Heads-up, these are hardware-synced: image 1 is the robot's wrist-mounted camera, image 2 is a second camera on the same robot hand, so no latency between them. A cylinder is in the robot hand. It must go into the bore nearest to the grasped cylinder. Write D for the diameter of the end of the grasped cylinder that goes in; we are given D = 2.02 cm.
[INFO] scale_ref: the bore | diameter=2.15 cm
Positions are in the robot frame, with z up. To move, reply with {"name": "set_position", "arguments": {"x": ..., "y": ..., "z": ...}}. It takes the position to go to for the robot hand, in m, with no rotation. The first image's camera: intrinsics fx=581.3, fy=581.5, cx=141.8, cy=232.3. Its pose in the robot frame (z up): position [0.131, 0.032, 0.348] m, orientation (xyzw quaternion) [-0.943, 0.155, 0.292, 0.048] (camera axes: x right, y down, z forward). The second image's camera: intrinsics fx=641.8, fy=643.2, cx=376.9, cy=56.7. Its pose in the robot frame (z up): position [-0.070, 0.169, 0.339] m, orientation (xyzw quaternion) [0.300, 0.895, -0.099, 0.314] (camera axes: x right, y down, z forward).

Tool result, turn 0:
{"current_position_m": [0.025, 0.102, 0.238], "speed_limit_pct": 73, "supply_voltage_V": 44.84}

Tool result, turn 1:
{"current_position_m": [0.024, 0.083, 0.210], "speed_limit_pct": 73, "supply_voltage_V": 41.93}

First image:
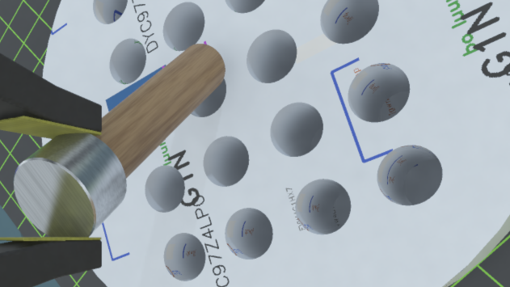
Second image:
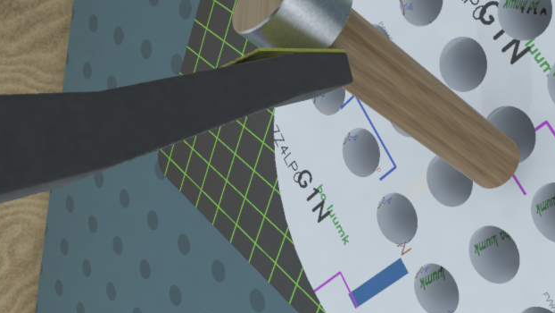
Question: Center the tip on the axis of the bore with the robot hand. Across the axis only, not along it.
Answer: {"name": "set_position", "arguments": {"x": 0.017, "y": 0.076, "z": 0.210}}
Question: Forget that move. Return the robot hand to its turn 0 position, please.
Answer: {"name": "set_position", "arguments": {"x": 0.025, "y": 0.102, "z": 0.238}}
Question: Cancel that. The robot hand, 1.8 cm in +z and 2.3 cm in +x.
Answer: {"name": "set_position", "arguments": {"x": 0.047, "y": 0.083, "z": 0.228}}
